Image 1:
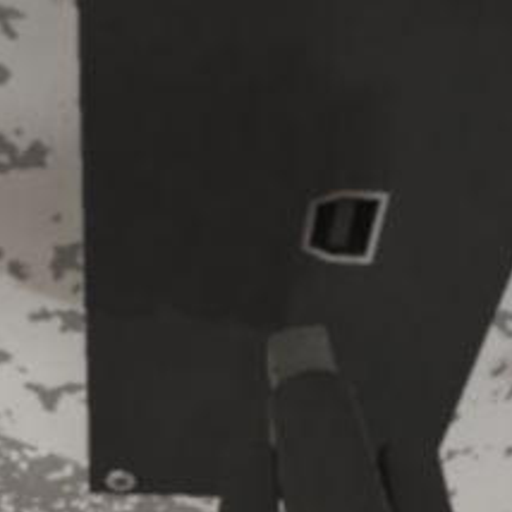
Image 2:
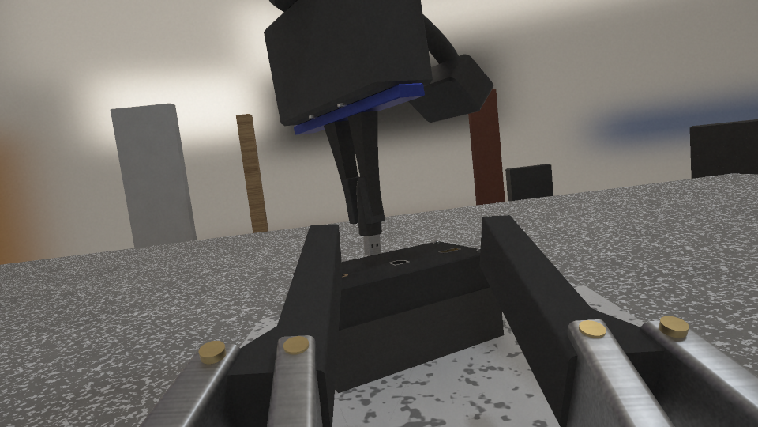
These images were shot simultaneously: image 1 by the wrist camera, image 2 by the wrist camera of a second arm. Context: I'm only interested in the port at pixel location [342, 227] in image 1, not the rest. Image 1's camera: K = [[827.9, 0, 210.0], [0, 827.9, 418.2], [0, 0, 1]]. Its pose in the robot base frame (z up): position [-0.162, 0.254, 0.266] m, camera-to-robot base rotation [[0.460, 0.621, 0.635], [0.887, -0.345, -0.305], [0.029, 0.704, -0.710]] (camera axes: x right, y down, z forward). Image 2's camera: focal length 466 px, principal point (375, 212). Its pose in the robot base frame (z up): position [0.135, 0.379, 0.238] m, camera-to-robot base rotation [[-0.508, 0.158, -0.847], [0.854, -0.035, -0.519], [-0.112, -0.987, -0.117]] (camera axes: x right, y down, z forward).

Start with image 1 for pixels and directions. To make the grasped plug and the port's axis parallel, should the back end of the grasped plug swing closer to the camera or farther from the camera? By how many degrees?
2 degrees farther
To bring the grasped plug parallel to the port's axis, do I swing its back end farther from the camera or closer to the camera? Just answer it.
Farther
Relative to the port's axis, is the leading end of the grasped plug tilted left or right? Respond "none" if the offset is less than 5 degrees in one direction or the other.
none
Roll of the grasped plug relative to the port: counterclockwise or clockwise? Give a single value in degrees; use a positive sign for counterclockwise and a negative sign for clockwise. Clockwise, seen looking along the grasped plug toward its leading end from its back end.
8
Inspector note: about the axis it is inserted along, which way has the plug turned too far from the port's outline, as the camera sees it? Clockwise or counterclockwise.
counterclockwise
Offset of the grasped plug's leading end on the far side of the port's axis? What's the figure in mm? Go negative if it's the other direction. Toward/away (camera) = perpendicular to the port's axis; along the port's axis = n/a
12.4
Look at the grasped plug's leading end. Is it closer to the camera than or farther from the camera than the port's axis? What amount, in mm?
12.4 mm farther
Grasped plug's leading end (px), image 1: (295, 350)
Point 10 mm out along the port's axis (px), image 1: (354, 272)
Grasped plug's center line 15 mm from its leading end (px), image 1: (313, 426)
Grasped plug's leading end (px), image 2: (371, 254)
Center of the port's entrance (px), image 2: (398, 262)
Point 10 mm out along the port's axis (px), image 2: (396, 245)
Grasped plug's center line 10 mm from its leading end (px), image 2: (370, 237)
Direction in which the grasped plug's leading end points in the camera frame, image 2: [0.05, 0.99, 0.13]
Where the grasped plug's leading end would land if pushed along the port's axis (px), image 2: (373, 266)
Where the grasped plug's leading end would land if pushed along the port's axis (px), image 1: (289, 317)
